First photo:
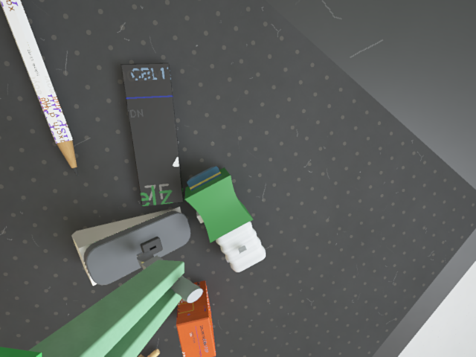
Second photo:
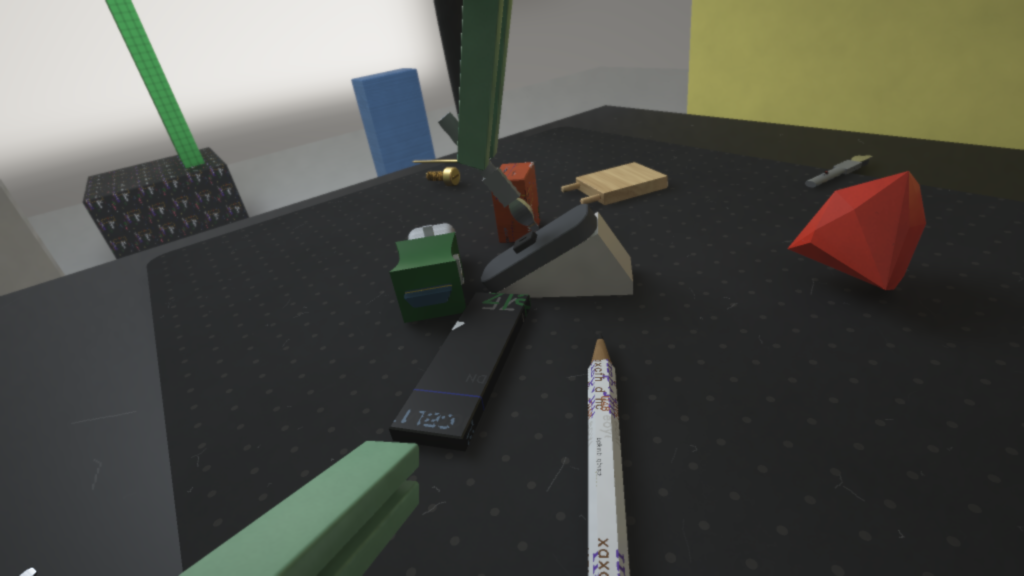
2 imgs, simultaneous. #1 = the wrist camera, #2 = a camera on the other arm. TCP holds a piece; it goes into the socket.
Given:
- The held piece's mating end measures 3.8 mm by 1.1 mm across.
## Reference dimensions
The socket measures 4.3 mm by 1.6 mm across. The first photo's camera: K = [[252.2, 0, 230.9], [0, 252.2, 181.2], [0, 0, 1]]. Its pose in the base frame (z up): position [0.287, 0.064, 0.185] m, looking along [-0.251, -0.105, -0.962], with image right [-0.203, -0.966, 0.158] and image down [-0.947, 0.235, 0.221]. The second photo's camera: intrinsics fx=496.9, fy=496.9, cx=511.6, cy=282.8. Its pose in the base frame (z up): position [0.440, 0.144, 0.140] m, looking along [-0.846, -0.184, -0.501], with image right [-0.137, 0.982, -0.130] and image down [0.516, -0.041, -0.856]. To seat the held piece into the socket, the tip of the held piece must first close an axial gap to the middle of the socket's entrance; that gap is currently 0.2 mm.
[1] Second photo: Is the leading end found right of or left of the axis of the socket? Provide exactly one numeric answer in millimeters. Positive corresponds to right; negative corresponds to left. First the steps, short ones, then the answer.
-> Leading end at [536, 230], socket at [522, 239]
Gap along the axis ≈ 0.2 mm
Pushed straight in, it lands at [537, 230]
Its miss has a component of 16.6 px right
Scale that way ≈ 2.03 px/mm
Offset = 16.6 / 2.03 = 8.2 mm
Answer: 8.2
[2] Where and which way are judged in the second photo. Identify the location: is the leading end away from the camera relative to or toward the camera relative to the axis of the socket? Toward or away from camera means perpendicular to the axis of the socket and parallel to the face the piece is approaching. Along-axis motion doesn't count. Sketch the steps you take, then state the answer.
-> The second photo: leading end at [536, 230], socket at [522, 239]
The first photo: leading end at [139, 253], socket at [152, 247]
Let g be the gap along the axis, d the offset away from the second photo's camera, and s the offset to the right in the second photo
s ≈ 8.2 mm
In the second photo it looks -0.9 mm out along the axis: 0.96 g + 0.28 d = -0.9
In the first photo it looks -4.4 mm out along the axis: 0.47 g + 0.87 d - 0.15 s = -4.4
Solving: g = 0.1 mm, d = -3.7 mm
Answer: toward
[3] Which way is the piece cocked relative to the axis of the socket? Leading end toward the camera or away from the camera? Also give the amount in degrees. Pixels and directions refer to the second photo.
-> away, 4°
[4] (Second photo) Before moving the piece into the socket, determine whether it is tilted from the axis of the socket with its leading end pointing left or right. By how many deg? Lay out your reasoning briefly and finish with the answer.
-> Leading end at [536, 230]
50 mm back along its center line: [470, 149]
If it were straight, that would be at [472, 147]
The difference has a component of 2.9 px left
At about 2.21 px/mm, that's 2.9 / 2.21 = 1.3 mm
Its back end leans asin(1.3 / 50) = 1° that way, so its leading end points right
Answer: right, 1°
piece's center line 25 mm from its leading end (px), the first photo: [154, 265]
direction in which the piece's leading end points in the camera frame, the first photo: [-0.61, -0.01, 0.79]
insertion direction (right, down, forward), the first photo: [-0.63, -0.08, 0.78]
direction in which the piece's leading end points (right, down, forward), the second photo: [0.62, 0.68, 0.39]
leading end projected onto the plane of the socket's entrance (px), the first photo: [138, 253]
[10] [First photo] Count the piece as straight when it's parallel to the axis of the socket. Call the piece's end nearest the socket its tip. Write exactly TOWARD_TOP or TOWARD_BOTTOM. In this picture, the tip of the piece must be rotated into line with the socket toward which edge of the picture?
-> TOWARD_TOP
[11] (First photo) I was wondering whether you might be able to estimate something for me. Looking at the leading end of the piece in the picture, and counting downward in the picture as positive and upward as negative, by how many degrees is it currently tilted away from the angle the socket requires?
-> +4°
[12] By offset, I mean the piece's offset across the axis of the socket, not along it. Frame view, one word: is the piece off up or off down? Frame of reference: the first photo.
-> down
